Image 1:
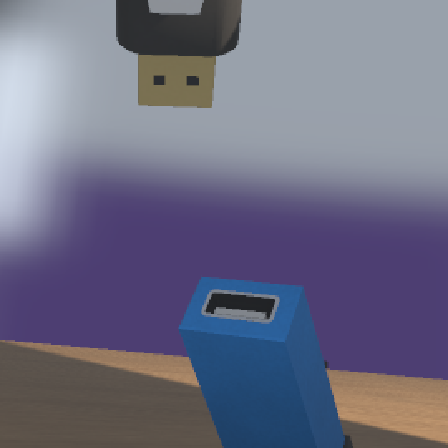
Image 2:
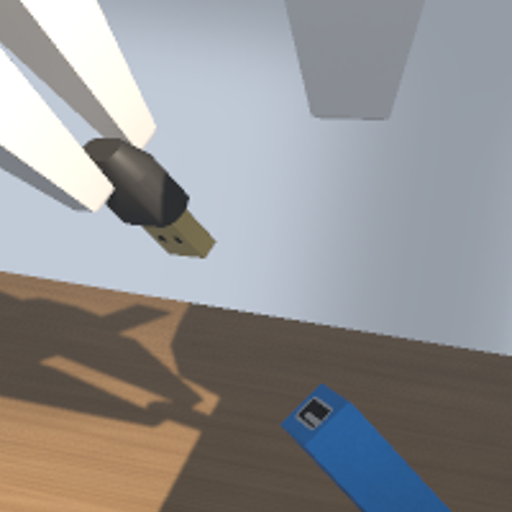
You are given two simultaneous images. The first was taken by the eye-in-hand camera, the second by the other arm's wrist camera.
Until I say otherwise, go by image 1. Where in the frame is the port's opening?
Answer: (240, 305)
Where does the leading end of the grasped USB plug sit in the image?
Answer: (175, 98)
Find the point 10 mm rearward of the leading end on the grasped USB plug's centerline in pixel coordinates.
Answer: (177, 50)
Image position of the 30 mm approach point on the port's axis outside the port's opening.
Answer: (197, 175)
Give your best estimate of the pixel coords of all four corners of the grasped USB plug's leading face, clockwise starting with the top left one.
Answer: (139, 88), (211, 90), (212, 108), (138, 106)
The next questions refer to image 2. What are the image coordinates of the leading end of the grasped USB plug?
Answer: (192, 248)
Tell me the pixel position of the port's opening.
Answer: (313, 413)
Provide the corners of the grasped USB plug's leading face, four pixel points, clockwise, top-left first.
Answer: (180, 237), (217, 241), (205, 259), (168, 255)
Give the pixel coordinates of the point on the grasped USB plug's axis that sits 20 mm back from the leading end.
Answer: (131, 183)
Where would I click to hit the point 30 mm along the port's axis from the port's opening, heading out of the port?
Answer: (217, 309)
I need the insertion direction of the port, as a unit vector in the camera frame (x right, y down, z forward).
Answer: [0.65, 0.73, 0.23]
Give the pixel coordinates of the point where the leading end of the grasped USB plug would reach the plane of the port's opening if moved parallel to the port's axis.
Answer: (327, 393)
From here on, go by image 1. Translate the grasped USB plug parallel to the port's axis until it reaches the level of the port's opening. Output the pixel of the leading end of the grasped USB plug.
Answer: (235, 284)
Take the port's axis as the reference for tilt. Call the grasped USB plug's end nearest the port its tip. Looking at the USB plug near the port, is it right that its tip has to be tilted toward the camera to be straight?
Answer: Yes
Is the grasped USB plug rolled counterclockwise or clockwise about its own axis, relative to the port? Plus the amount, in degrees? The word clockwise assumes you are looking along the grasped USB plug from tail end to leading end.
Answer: Counterclockwise, 20°
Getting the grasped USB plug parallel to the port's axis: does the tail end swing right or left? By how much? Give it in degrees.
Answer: Left, 15°
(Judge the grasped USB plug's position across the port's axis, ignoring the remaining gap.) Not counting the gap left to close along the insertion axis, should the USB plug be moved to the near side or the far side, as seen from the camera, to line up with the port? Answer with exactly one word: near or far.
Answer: near
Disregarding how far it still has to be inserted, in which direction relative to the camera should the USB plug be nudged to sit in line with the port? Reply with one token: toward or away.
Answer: toward
